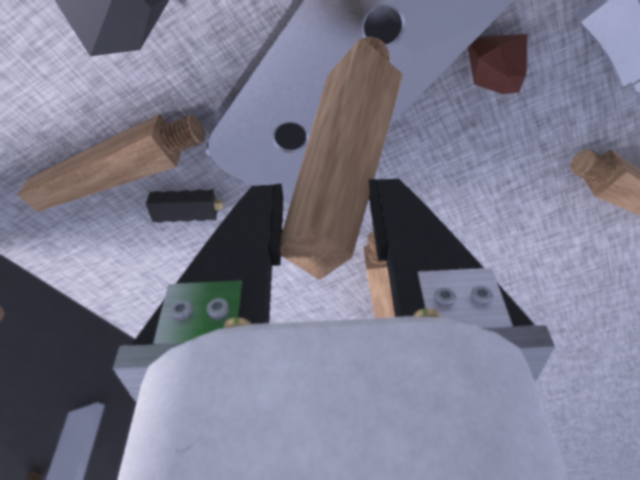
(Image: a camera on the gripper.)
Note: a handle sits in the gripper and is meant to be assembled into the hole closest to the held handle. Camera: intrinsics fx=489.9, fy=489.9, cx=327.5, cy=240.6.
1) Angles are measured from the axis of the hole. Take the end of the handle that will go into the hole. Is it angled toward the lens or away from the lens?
Away from the lens
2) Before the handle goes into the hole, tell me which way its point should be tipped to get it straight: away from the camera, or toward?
Toward
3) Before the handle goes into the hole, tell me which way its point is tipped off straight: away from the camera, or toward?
Away
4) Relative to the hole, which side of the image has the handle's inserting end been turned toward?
Right
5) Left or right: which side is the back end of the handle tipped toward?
Left
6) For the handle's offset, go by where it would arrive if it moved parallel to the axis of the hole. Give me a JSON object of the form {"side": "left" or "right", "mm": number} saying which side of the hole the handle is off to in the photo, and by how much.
{"side": "left", "mm": 7.8}
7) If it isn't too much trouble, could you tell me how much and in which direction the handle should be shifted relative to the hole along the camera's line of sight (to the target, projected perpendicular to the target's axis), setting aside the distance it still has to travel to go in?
0.8 mm toward the camera
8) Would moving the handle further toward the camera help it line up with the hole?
Yes
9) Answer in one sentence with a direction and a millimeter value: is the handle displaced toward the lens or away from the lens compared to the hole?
It is displaced 0.8 mm away from the lens.
